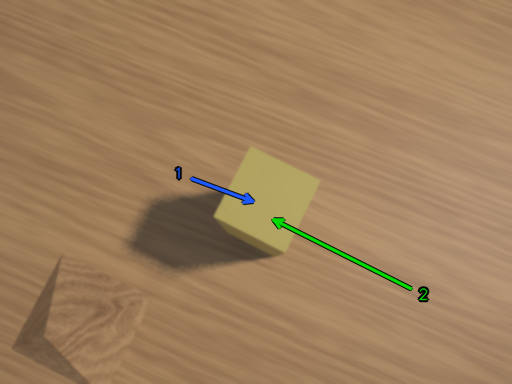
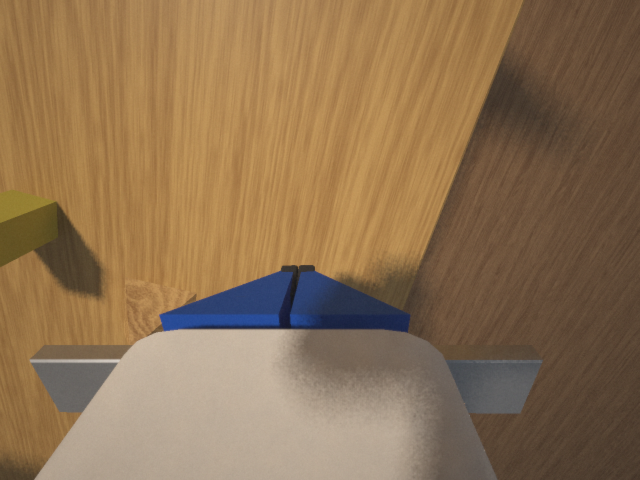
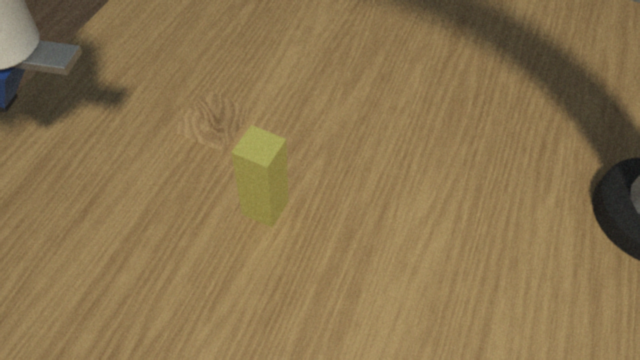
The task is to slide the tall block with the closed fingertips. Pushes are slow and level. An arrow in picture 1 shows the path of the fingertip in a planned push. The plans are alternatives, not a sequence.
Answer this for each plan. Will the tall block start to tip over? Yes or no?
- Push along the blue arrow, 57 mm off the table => Yes
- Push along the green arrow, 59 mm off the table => Yes
